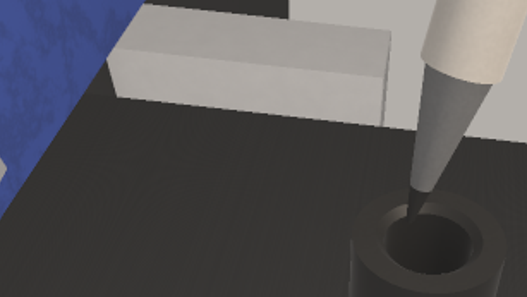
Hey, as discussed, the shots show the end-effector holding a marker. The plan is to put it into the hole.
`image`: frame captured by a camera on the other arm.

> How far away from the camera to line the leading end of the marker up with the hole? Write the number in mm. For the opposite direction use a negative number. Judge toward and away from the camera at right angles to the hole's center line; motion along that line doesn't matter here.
-1.5
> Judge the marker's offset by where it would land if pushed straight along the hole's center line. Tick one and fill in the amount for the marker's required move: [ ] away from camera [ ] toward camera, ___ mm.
Toward camera, 1.5 mm
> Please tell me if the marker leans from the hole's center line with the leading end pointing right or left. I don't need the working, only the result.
Left
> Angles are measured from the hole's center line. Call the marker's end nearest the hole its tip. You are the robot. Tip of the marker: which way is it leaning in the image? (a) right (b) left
b
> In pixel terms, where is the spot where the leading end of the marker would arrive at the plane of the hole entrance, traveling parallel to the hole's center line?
[408, 228]
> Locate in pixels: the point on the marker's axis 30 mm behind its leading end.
[462, 62]
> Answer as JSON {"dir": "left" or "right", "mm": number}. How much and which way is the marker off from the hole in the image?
{"dir": "left", "mm": 3.8}
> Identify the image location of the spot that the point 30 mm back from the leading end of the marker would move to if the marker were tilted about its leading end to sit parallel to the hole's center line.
[426, 69]
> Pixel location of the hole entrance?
[429, 236]
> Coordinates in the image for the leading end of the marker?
[409, 220]
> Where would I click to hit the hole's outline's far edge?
[432, 207]
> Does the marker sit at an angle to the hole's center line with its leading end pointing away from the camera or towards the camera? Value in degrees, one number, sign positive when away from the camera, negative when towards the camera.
-11
